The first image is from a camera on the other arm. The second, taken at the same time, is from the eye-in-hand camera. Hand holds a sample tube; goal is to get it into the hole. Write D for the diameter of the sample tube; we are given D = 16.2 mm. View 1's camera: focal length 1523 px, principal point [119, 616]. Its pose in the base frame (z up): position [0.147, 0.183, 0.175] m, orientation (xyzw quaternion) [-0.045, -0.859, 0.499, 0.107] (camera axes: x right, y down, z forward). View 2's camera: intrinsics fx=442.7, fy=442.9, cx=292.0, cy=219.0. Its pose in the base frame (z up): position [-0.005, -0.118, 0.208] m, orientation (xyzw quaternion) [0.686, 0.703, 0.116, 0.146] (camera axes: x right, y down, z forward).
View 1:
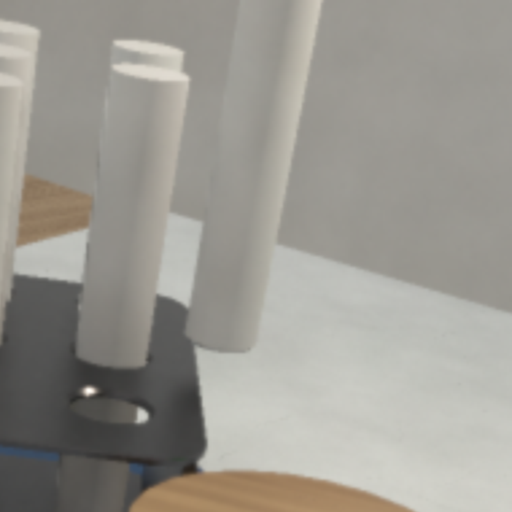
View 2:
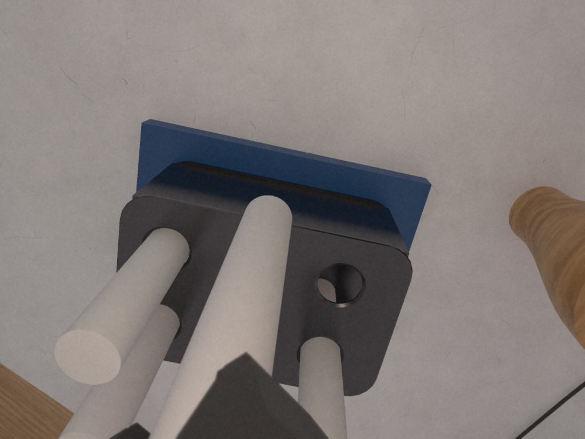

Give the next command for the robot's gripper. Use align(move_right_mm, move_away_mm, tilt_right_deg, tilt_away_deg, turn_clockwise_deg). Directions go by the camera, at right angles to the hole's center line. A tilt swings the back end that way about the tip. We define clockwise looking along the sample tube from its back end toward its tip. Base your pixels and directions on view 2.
align(26.4, 28.7, 0, 0, 0)
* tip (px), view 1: [219, 342]
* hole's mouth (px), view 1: [110, 405]
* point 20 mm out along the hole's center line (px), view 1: [123, 312]
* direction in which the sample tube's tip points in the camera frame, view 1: [-0.14, 0.87, 0.48]
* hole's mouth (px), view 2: [340, 285]
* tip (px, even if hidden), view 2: [268, 217]
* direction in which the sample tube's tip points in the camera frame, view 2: [0.05, -0.36, 0.93]
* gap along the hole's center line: 6.5 mm
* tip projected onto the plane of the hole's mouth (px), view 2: [270, 210]
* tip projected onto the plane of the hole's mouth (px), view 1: [214, 369]
